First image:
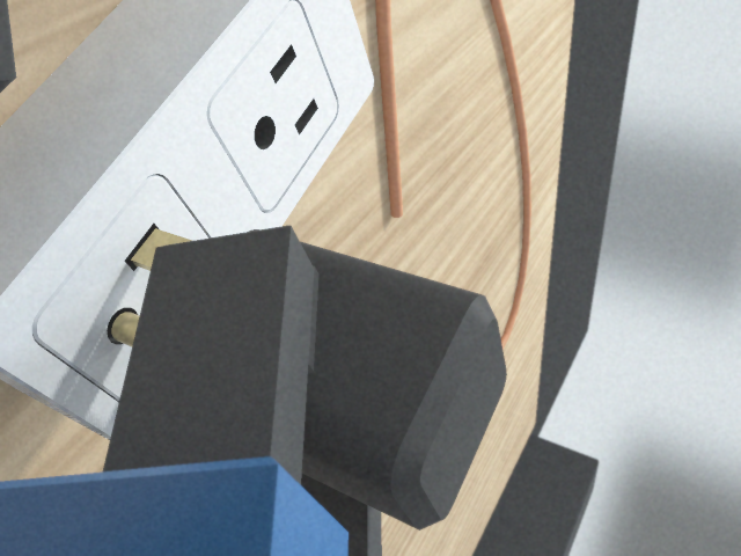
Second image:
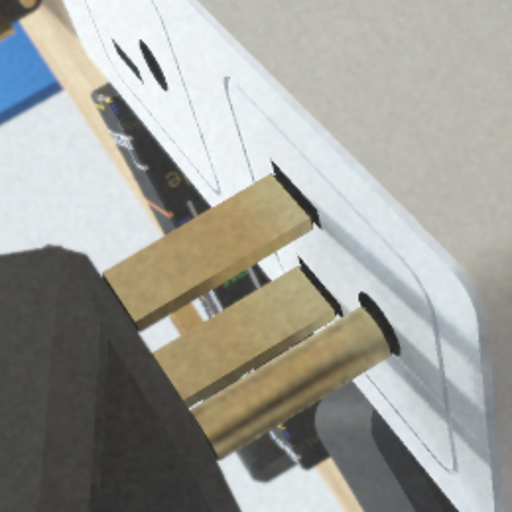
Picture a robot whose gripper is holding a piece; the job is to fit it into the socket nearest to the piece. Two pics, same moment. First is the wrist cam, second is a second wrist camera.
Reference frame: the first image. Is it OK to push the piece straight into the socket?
Yes. It's lined up and straight, so guide it straight in.
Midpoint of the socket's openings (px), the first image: (145, 295)
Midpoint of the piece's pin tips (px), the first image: (145, 295)
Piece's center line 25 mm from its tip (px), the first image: (269, 343)
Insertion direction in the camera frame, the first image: [-0.86, -0.26, 0.45]
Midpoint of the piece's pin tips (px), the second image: (339, 283)
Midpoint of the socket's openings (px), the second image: (340, 279)
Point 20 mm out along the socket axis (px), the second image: (135, 402)
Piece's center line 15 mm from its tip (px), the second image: (187, 375)
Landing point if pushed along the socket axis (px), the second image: (341, 282)
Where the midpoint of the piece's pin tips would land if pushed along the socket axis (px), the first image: (144, 295)
